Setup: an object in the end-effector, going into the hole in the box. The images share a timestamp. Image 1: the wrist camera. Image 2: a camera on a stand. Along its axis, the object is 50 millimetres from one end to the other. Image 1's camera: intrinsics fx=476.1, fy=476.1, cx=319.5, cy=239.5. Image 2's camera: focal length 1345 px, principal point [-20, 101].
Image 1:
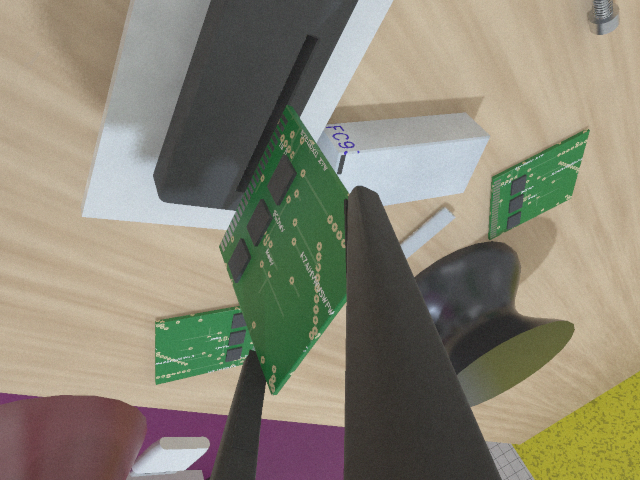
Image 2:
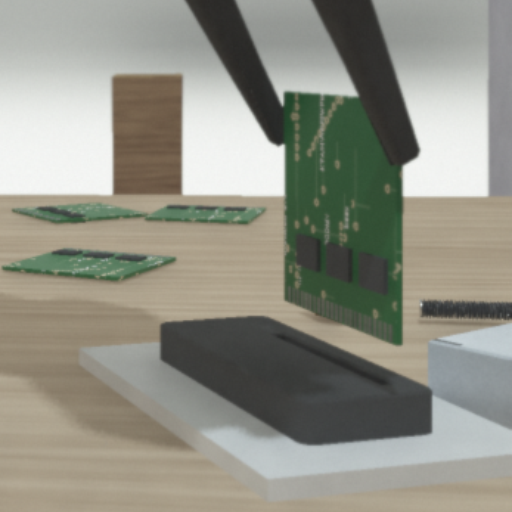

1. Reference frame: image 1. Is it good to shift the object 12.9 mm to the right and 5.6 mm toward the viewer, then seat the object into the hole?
Yes. It's already straight, so go ahead.
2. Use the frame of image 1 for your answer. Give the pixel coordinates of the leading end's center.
[251, 182]
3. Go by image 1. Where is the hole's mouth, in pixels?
[273, 123]
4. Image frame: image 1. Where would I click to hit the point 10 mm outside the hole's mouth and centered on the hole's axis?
[285, 143]
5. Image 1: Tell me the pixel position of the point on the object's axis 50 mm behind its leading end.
[321, 332]
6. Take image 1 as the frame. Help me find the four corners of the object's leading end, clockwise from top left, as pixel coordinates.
[285, 106], [291, 107], [224, 245], [219, 245]
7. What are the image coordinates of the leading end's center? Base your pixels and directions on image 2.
[338, 321]
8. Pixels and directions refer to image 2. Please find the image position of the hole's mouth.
[329, 356]
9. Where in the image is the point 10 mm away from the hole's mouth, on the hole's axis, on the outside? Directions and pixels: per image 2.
[329, 313]
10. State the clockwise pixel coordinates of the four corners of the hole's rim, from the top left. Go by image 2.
[272, 334], [284, 333], [395, 383], [381, 384]
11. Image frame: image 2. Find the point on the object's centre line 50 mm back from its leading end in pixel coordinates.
[338, 95]
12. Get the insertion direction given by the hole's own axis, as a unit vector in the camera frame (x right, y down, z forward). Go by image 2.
[0.01, 1.00, 0.05]
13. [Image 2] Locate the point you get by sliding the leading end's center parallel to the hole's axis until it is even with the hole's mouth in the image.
[338, 371]
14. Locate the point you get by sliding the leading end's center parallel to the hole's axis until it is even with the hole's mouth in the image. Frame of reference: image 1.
[240, 158]
